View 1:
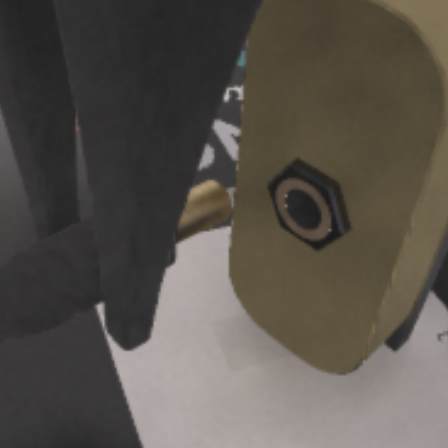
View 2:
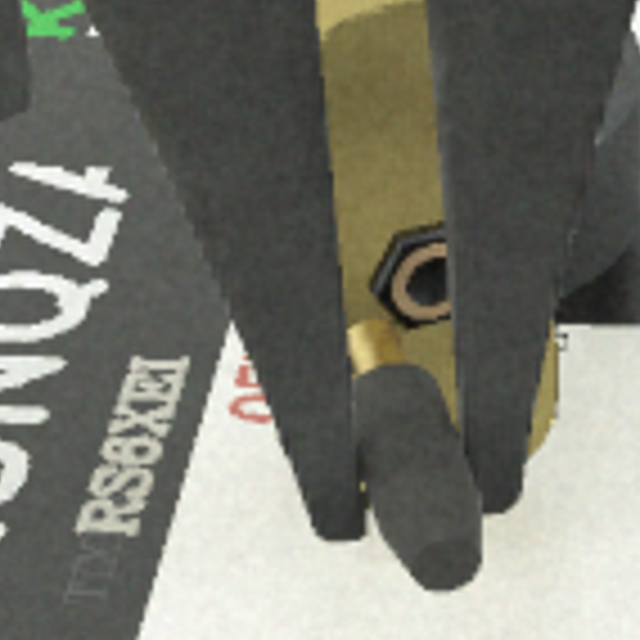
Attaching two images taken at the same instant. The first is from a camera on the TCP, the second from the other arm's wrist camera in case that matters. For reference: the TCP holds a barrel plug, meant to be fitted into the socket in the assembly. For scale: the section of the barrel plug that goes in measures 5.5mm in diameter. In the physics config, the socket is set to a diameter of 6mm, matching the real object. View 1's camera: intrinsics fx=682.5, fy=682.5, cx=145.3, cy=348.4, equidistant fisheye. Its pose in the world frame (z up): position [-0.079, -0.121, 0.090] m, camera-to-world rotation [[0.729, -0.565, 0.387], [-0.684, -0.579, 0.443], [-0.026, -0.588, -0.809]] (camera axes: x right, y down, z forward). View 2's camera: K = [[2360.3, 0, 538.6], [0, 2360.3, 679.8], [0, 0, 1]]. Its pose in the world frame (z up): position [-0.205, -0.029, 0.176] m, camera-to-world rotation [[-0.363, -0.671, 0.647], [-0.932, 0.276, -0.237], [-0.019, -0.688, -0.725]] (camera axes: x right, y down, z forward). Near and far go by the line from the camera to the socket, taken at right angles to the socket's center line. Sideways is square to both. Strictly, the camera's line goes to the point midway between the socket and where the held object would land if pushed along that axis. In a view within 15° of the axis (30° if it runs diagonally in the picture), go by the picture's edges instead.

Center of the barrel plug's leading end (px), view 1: [221, 197]
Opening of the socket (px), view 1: [303, 209]
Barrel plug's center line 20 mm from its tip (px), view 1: [90, 262]
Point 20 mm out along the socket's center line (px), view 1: [194, 291]
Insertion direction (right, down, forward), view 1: [0.73, -0.56, 0.39]
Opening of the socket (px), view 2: [434, 281]
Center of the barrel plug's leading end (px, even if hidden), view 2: [369, 337]
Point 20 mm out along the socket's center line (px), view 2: [504, 400]
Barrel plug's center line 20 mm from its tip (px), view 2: [412, 462]
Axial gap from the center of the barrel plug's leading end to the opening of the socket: 5.9 mm
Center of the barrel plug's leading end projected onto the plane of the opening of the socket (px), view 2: [350, 302]
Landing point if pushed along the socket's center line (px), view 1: [251, 177]

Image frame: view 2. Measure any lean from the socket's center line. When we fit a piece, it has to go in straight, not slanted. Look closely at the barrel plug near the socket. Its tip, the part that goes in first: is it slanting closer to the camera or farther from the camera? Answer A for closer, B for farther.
B

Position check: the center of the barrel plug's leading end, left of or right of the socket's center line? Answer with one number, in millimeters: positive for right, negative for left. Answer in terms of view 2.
-8.3

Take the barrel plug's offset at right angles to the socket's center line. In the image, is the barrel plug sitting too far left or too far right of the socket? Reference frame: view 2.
Left

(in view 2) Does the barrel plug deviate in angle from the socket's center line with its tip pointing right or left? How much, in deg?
6° right

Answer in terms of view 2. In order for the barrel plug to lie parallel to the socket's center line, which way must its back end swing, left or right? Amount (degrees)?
6° right

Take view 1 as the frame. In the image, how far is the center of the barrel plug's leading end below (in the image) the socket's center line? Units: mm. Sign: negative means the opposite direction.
-7.3

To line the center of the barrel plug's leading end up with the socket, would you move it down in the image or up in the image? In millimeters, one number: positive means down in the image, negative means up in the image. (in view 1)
7.3
